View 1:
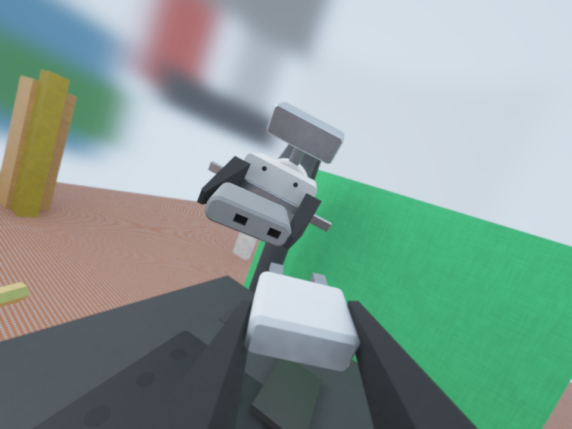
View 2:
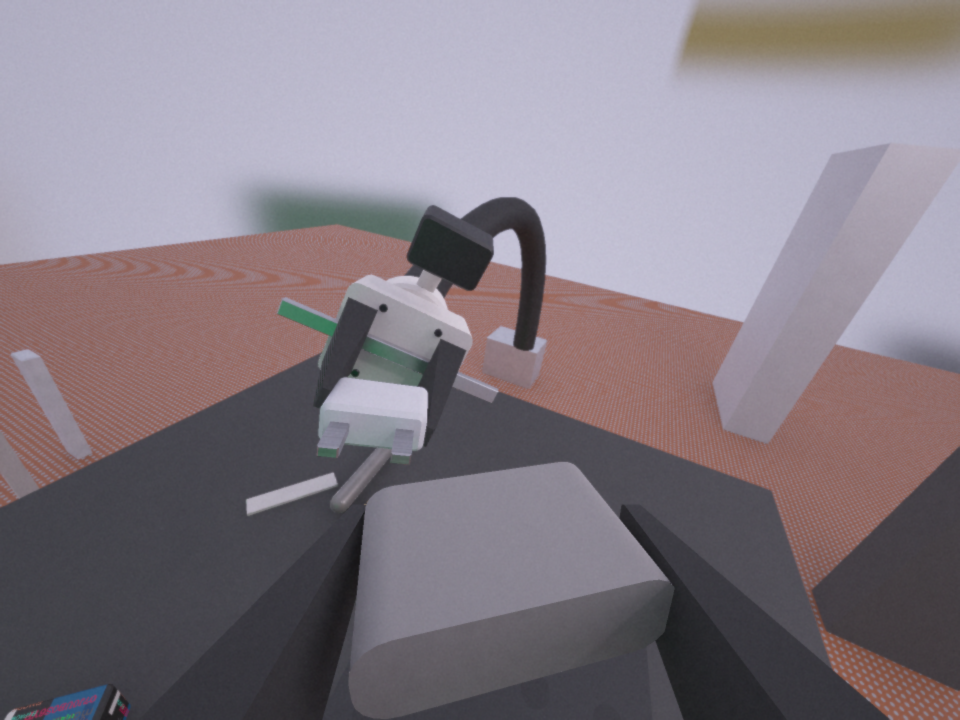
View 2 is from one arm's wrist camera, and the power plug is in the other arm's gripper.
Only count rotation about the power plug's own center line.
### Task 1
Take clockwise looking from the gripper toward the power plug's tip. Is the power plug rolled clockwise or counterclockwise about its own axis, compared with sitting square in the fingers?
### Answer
Clockwise
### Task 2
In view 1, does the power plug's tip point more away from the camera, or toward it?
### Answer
Away
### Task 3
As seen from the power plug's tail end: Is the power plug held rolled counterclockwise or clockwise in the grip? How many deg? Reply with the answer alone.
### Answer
Clockwise, 16°
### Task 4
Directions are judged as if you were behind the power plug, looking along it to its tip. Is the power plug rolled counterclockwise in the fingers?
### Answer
No
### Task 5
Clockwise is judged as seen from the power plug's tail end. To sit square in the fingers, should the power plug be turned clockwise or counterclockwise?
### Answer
Counterclockwise
